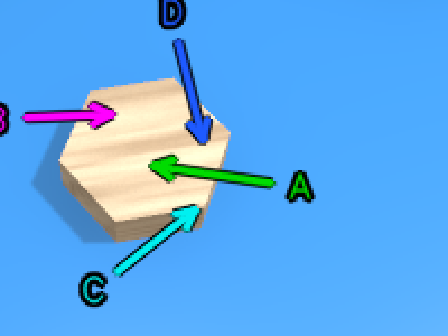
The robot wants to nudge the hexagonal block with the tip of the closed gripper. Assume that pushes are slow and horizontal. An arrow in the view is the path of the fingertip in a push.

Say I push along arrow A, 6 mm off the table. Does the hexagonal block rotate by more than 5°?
No.

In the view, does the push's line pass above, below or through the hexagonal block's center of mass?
Through it

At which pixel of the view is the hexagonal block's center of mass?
(145, 159)

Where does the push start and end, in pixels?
From (270, 183) to (154, 165)
